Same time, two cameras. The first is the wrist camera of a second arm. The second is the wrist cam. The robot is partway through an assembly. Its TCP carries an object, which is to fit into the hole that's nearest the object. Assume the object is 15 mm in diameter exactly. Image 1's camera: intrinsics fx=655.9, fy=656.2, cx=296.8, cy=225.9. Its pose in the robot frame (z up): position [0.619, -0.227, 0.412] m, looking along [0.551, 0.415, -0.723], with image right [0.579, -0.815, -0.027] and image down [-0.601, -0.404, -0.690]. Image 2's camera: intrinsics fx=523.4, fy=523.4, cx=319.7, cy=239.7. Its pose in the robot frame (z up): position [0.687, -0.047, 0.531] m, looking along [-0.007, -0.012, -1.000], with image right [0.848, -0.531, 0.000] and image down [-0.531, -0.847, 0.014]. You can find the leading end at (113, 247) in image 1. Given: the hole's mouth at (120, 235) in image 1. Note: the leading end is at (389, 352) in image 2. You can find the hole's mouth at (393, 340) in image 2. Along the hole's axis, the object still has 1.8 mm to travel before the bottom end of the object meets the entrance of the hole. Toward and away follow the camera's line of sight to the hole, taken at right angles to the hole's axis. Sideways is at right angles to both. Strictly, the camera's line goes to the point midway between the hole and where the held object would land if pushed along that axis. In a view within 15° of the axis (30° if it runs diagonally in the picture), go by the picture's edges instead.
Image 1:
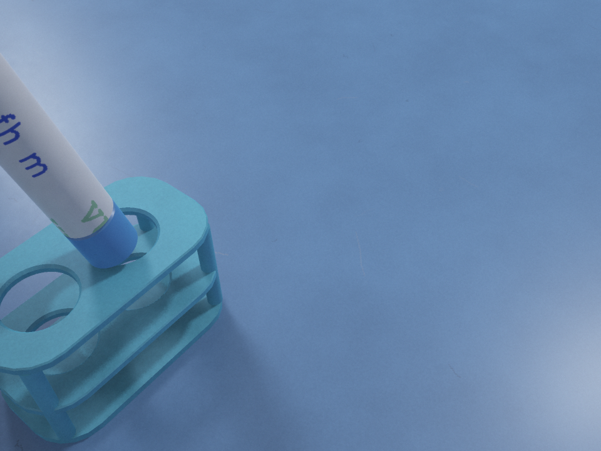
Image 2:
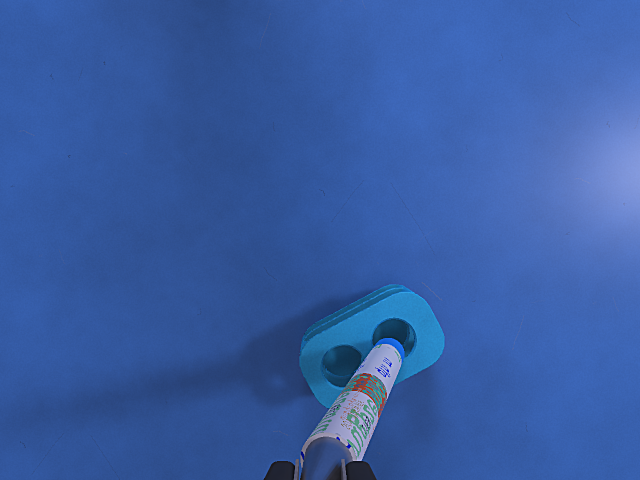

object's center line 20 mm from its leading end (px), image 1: (75, 201)
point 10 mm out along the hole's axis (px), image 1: (111, 210)
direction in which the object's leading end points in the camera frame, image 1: [0.26, 0.59, 0.77]
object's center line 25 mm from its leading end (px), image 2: (381, 365)
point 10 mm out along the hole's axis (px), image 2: (396, 345)
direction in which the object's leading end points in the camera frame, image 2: [0.25, -0.02, 0.97]
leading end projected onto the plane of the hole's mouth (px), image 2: (388, 352)
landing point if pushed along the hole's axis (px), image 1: (115, 251)
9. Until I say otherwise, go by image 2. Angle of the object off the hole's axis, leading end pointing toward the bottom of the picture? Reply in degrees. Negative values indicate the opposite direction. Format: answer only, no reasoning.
0
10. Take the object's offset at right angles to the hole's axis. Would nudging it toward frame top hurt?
No
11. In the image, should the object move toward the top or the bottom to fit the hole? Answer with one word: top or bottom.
top
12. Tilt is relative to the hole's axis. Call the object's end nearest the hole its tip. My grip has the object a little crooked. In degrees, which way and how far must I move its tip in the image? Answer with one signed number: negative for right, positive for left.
15°
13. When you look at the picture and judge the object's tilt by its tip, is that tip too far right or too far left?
The tip is too far right.
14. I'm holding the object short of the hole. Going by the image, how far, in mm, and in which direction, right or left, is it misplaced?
2.5 mm, left
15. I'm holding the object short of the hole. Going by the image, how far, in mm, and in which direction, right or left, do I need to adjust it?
2.5 mm, right
